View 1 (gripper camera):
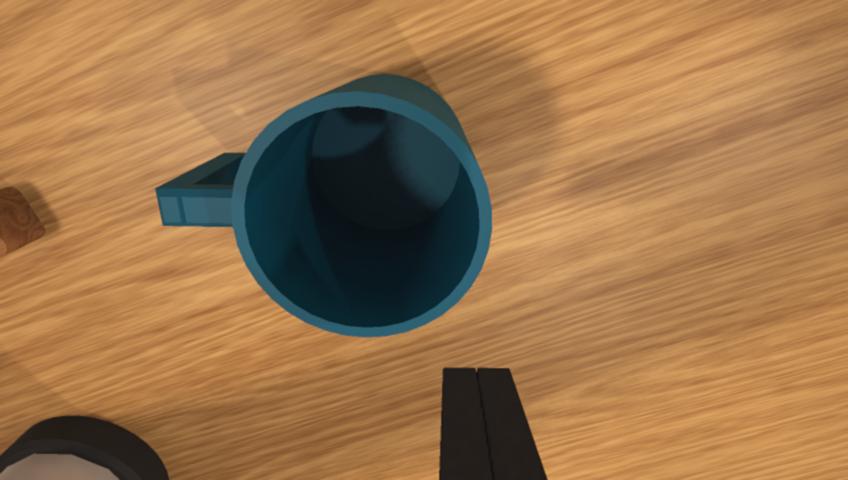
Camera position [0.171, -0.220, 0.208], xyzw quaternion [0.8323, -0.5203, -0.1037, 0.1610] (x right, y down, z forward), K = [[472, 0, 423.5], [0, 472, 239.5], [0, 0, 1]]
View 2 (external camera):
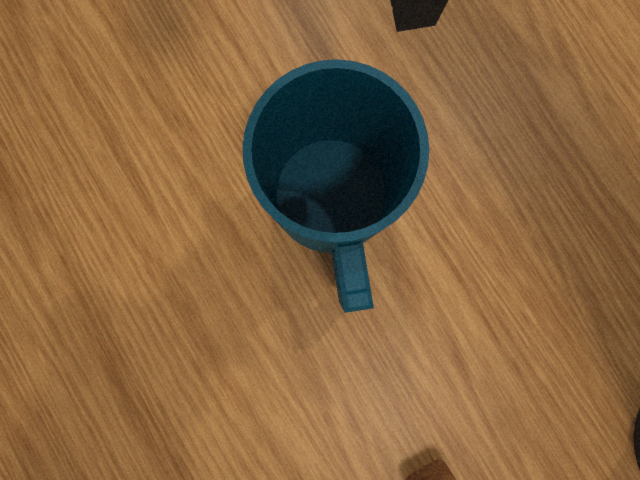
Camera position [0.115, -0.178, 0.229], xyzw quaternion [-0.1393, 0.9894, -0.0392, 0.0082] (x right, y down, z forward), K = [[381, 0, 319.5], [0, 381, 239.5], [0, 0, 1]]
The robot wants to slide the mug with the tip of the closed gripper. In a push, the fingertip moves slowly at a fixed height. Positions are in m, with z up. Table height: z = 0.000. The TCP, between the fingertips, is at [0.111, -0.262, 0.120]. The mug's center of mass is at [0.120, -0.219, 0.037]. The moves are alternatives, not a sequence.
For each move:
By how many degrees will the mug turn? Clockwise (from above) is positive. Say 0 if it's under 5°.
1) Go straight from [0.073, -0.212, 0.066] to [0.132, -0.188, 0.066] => 39
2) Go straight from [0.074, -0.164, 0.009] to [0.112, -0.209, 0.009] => 0
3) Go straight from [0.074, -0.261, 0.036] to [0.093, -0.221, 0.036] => 14
